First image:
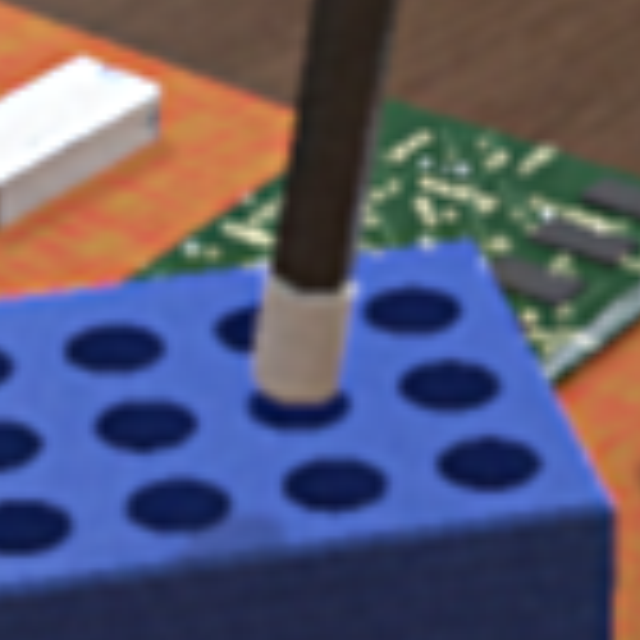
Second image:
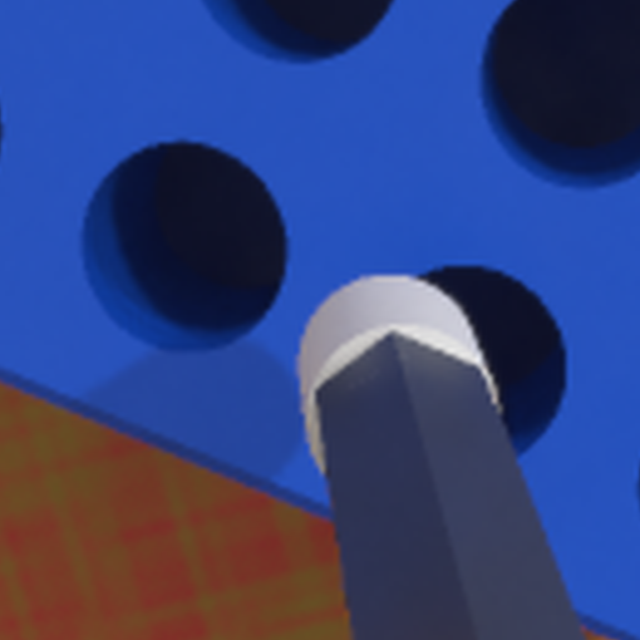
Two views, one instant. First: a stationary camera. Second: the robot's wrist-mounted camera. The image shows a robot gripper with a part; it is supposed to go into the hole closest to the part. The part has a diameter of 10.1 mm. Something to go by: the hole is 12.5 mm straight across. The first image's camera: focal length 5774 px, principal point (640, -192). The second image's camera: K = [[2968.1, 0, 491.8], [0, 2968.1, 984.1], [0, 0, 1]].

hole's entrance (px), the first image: (334, 484)
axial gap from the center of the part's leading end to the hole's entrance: 13.5 mm
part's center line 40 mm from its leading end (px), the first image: (343, 77)
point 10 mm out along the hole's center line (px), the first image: (334, 409)
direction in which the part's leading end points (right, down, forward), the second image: [-0.09, -0.42, 0.90]
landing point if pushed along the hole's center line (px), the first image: (295, 487)
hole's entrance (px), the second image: (465, 369)
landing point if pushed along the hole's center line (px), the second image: (400, 330)
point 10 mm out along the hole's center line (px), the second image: (459, 394)
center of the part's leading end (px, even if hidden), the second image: (387, 361)

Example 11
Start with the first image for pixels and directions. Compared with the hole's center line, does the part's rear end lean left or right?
right

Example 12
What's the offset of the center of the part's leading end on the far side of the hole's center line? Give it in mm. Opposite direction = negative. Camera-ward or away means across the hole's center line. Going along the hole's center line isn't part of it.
-0.4
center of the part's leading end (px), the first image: (294, 385)
